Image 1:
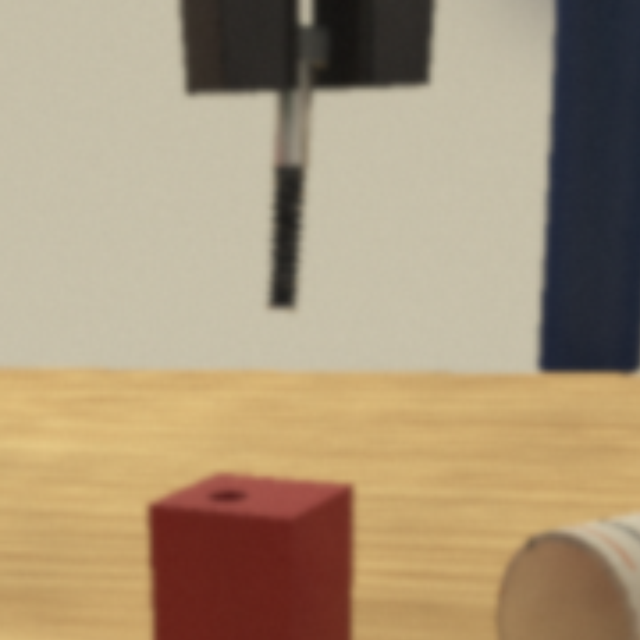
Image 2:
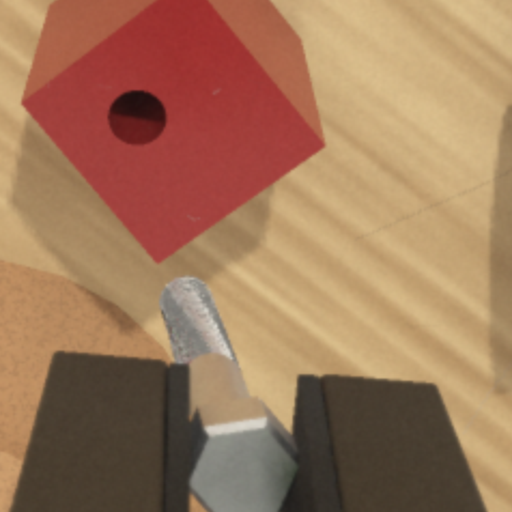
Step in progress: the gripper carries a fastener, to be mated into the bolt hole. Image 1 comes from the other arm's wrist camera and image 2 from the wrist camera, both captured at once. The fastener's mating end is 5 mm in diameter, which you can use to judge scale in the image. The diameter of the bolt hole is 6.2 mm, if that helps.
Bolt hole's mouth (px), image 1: (227, 496)
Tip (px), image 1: (282, 310)
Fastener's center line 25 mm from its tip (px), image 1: (293, 115)
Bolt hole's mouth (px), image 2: (137, 117)
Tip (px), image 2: (185, 300)
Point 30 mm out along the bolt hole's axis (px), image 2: (128, 226)
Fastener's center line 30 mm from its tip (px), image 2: (232, 441)
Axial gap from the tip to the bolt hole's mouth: 27 mm
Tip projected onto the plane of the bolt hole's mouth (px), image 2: (185, 192)
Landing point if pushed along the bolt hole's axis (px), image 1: (283, 503)

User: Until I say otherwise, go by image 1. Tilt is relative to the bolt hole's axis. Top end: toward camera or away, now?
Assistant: away

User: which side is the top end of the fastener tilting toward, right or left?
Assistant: right

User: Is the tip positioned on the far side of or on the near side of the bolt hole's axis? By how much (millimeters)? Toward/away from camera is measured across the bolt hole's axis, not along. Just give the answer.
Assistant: Near side, 5 mm

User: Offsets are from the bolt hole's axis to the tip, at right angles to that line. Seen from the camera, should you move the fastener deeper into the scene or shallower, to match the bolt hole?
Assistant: Deeper

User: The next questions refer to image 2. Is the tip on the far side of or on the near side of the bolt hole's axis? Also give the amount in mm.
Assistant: Far side, 8 mm

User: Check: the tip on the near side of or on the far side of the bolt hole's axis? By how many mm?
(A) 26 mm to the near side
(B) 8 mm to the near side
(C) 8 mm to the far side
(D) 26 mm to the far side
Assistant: C
